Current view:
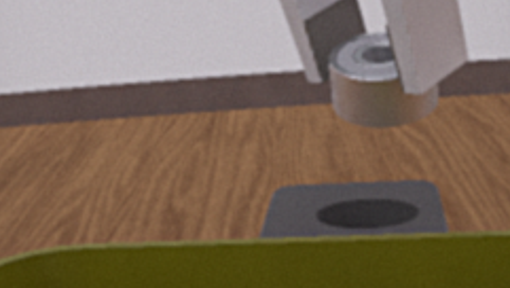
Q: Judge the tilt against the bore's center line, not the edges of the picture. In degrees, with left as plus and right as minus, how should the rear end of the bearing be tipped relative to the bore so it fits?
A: -2°

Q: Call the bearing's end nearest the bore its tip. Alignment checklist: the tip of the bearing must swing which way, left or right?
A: left

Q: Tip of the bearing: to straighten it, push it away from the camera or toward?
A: Toward

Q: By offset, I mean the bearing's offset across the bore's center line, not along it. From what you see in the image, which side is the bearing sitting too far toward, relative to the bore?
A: The right

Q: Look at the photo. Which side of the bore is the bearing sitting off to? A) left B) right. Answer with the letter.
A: B

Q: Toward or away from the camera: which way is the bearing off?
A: Away from the camera
